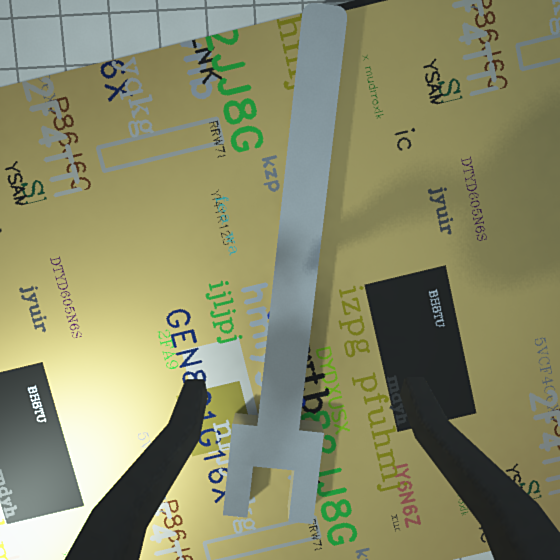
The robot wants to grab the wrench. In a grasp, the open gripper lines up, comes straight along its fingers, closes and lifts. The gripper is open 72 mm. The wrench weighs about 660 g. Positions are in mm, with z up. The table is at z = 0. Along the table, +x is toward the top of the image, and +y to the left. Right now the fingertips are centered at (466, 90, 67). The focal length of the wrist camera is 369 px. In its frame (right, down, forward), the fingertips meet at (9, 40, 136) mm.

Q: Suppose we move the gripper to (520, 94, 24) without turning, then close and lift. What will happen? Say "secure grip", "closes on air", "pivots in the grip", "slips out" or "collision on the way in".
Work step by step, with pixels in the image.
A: Open fingertips: (214, 243) and (366, 242)
Their height above the table: 24 mm
Way in: clear.
Between the pads: nothing. They close 9 mm short of it.
Answer: closes on air
